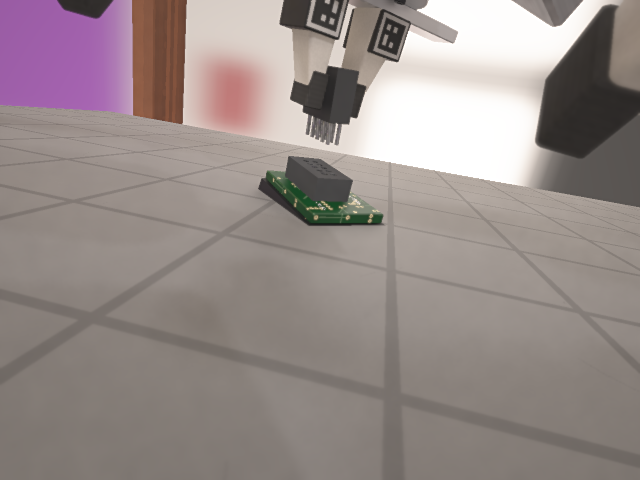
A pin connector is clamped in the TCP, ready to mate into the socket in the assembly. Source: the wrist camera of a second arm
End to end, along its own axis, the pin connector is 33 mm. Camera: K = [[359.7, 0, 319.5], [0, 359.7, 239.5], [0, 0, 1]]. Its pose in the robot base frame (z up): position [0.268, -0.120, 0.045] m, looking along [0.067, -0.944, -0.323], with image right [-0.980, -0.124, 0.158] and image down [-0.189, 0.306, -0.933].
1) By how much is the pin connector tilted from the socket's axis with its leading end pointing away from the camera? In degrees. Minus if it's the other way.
1

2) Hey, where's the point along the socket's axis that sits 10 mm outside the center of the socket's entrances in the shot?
(323, 147)

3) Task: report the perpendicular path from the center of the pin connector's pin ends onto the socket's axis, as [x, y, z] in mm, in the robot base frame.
[-2.3, 3.5, -0.5]

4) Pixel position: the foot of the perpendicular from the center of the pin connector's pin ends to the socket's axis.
(324, 141)

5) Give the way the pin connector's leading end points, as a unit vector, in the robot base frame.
[0.02, -0.11, -0.99]

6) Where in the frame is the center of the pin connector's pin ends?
(321, 139)

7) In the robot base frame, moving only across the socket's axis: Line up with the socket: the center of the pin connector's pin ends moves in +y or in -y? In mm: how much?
+y, 3.5 mm

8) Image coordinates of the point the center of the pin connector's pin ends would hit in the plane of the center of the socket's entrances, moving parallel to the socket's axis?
(315, 164)

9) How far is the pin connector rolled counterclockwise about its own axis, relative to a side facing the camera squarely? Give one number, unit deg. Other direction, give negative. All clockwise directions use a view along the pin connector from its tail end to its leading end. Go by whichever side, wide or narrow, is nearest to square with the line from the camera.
32

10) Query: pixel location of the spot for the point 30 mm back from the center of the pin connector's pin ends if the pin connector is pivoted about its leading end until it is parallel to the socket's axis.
(335, 74)

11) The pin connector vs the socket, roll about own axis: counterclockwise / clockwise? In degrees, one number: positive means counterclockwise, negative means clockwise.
3

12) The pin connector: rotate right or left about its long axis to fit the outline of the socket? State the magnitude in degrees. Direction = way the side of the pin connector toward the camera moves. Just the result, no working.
Left, 3°

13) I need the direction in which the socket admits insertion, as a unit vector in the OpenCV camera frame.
[-0.21, 0.88, 0.42]

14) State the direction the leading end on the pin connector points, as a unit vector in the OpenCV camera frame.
[-0.16, 0.89, 0.43]

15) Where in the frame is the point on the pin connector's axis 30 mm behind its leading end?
(331, 74)

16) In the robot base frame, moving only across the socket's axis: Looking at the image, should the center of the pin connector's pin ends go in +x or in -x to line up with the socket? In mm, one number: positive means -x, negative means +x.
2.3

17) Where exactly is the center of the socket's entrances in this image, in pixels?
(319, 167)

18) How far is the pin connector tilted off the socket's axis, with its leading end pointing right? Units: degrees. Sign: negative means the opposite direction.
3

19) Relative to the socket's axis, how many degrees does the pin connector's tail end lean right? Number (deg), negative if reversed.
-3

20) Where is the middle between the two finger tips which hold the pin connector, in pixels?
(323, 109)

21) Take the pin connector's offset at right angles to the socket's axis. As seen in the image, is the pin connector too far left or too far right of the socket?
Too far left
